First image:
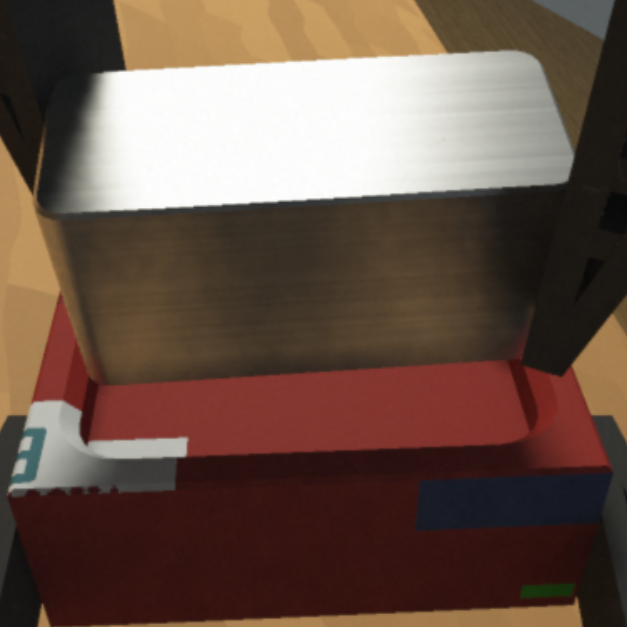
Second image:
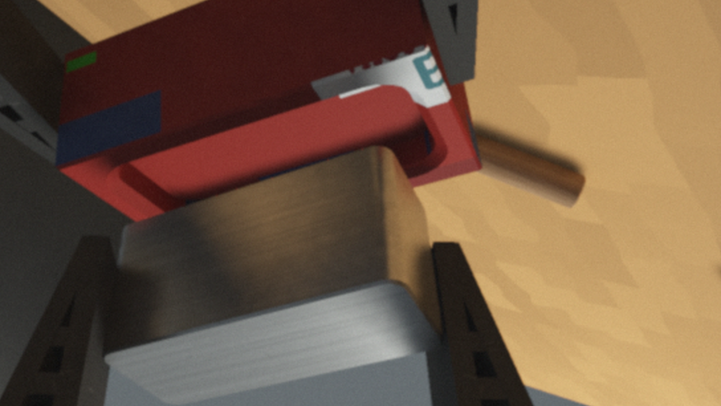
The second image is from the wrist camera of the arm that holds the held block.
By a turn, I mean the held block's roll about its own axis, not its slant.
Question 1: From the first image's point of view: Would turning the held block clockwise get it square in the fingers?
yes
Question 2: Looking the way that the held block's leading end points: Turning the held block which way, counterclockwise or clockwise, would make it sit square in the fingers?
clockwise
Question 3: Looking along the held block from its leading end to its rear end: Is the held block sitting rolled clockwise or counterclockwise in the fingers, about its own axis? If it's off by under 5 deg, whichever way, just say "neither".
clockwise
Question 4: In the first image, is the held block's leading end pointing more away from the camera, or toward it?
away
